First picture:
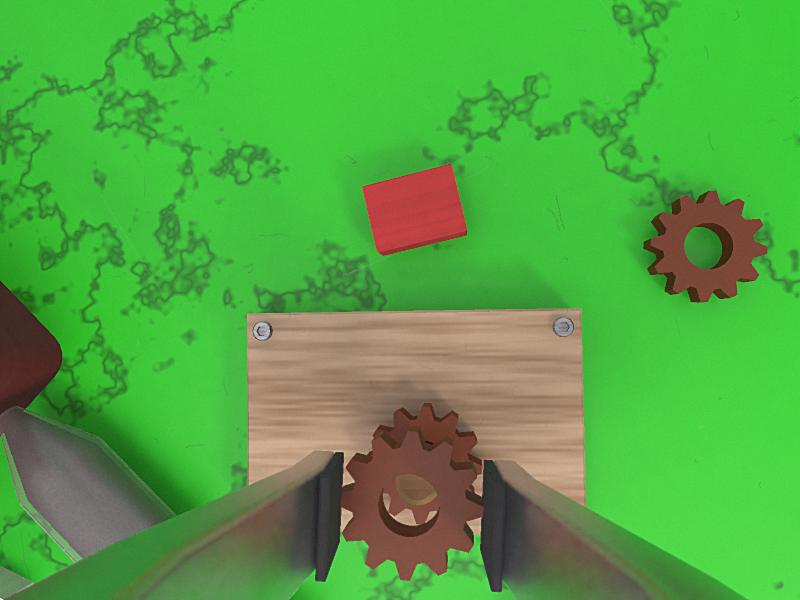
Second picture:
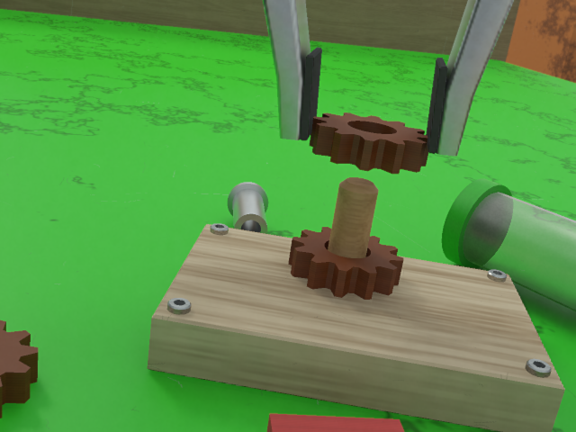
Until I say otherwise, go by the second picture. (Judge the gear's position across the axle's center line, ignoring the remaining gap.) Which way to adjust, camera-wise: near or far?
Near.
